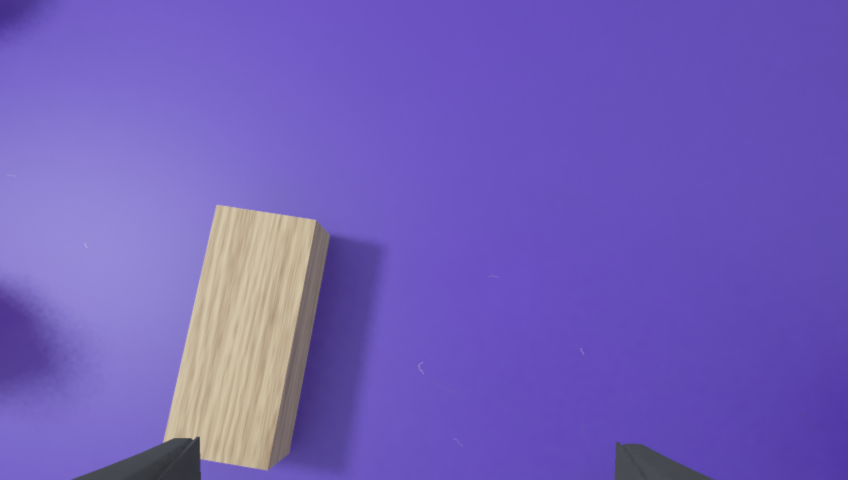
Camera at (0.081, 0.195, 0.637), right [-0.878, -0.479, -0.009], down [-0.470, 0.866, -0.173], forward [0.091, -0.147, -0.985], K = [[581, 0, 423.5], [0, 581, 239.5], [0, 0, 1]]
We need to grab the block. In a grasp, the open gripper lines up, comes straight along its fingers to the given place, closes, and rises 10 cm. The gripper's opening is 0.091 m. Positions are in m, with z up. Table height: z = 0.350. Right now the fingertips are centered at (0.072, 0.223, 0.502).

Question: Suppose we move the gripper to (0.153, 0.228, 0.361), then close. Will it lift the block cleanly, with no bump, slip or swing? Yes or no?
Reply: Yes

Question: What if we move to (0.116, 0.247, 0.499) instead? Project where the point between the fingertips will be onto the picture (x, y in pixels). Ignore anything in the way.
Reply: (182, 472)
